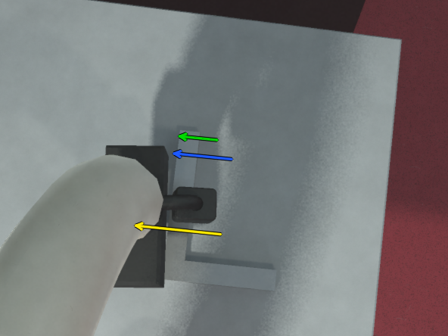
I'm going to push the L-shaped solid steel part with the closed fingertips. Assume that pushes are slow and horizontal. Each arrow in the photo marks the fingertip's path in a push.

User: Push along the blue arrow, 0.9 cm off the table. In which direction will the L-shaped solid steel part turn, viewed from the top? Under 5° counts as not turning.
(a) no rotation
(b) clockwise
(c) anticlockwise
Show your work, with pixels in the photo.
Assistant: The push goes from (231, 159) to (174, 153).
In the photo, it goes mostly left.
The center of mass is at (199, 231).
The push's line passes above the center of mass.
Pushing left, above the center of mass, turns it counterclockwise.
Answer: c
